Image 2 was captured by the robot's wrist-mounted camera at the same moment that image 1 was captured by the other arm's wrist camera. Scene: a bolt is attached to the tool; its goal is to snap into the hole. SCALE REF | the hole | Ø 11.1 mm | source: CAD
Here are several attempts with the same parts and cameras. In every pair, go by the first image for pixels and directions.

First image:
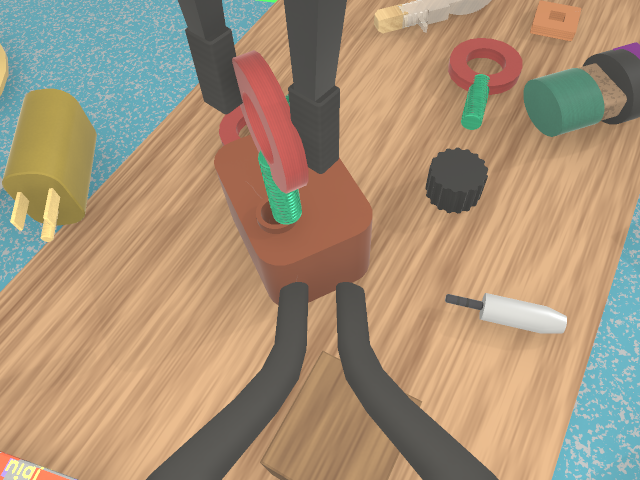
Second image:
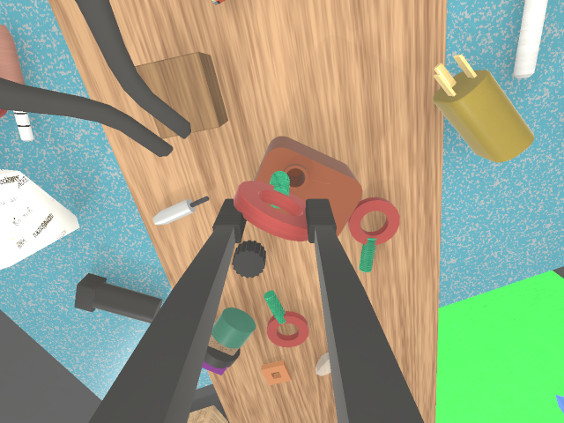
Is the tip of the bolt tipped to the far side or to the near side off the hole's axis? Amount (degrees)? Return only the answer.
0°
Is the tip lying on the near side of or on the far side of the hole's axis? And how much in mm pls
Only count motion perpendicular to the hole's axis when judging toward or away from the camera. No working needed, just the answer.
8 mm to the near side
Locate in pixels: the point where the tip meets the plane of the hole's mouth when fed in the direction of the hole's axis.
(290, 227)

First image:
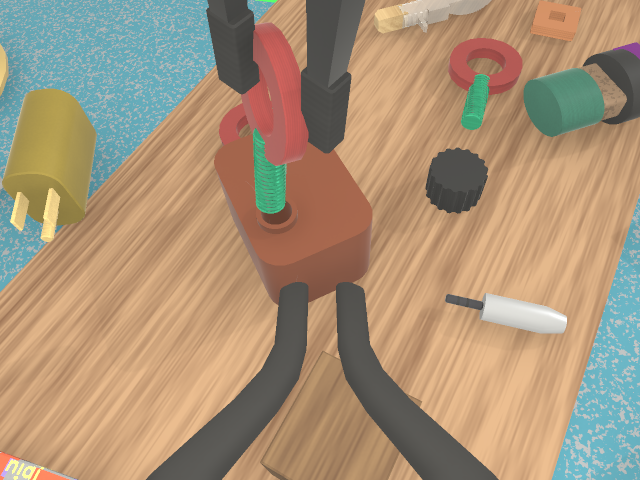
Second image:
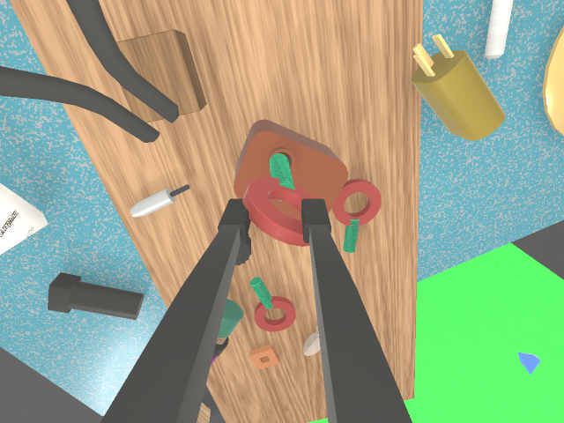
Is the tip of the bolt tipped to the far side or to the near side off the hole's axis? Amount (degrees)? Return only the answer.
6° to the near side
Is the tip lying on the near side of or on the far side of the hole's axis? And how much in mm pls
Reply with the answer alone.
4 mm to the near side
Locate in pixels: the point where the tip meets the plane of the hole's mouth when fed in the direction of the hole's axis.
(274, 222)

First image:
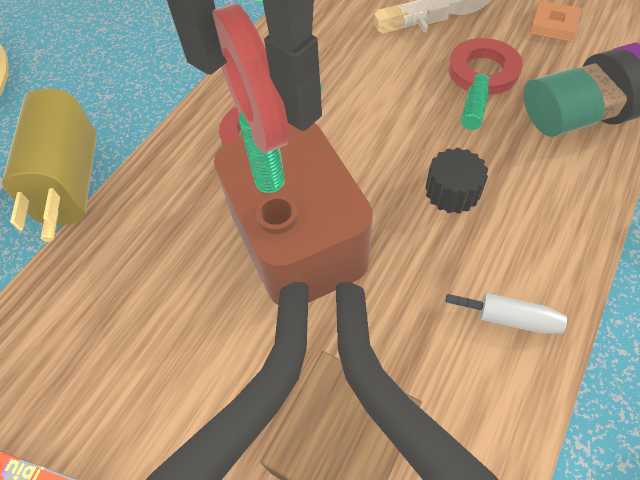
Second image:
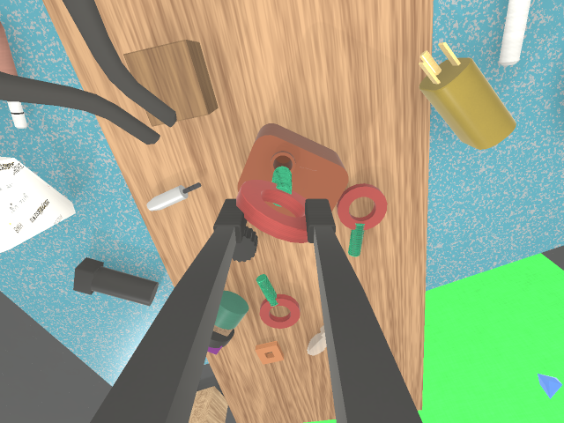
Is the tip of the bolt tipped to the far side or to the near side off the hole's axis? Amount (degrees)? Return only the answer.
0°
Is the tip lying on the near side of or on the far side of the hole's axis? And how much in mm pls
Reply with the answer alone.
0 mm
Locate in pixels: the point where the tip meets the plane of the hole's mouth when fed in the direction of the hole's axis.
(276, 211)

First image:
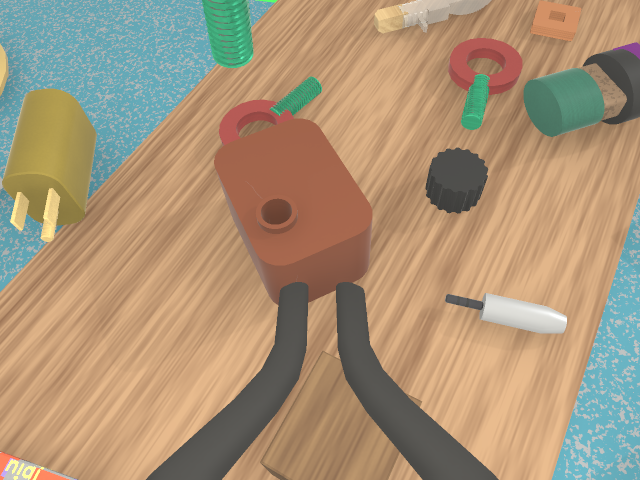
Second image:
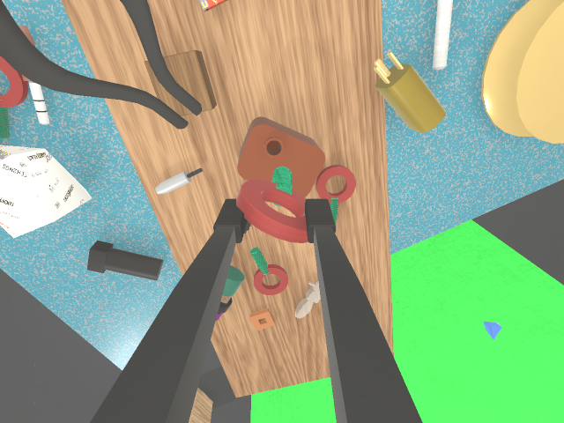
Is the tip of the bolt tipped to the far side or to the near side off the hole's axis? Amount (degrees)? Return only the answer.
4° to the far side
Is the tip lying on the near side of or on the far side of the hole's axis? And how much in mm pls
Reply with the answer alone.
1 mm to the near side
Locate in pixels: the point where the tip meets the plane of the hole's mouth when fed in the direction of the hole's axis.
(270, 216)
